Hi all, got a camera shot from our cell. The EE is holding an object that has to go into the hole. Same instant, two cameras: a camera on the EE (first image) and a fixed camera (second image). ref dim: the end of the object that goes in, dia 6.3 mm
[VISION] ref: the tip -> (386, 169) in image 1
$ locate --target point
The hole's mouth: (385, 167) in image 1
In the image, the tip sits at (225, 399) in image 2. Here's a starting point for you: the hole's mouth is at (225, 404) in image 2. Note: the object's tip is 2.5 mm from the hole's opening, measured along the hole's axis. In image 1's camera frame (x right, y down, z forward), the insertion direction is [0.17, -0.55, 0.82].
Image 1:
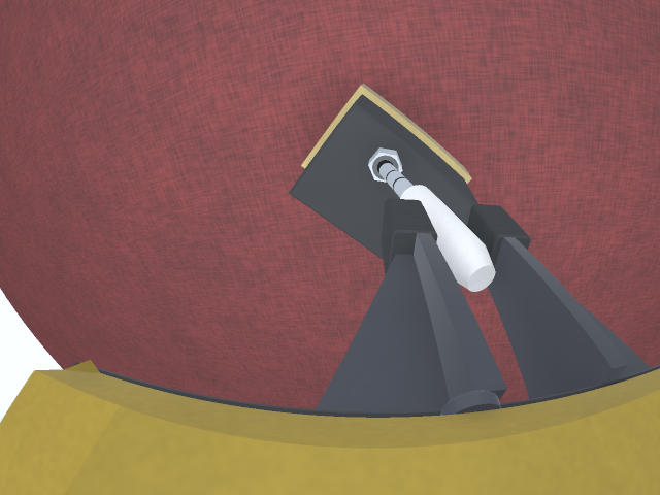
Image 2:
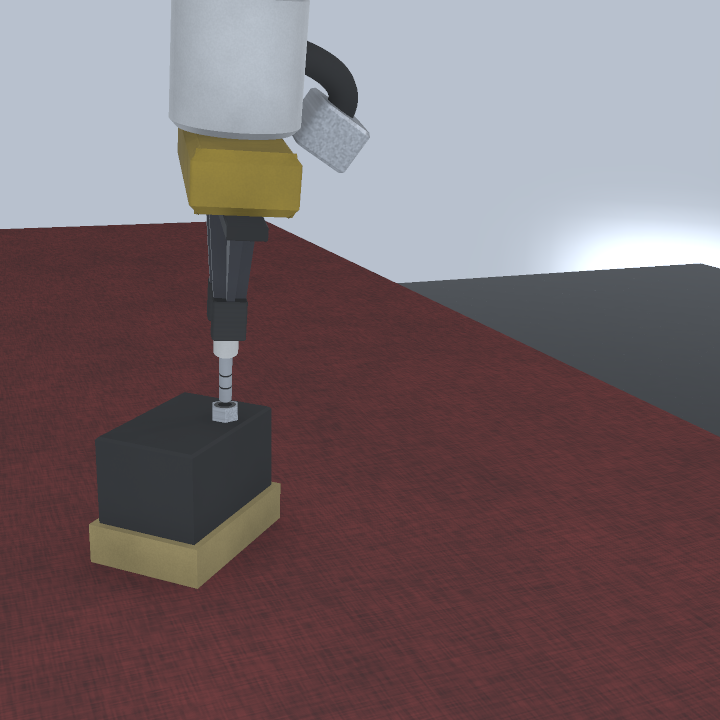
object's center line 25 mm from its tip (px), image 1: (409, 195)
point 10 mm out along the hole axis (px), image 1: (385, 176)
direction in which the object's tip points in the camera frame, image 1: [-0.17, -0.56, 0.81]
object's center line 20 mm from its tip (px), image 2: (225, 367)
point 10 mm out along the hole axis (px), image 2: (224, 385)
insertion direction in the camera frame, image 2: [-0.03, 0.96, 0.29]
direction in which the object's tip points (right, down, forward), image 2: [-0.09, 0.80, 0.59]
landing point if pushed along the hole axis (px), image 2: (225, 404)
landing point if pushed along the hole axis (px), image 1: (386, 167)

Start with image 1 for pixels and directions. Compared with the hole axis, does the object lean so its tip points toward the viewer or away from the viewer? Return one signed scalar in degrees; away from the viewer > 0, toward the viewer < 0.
-1

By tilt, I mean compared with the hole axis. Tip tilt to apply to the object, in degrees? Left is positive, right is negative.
-20°

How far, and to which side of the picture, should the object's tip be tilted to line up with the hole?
20° to the right
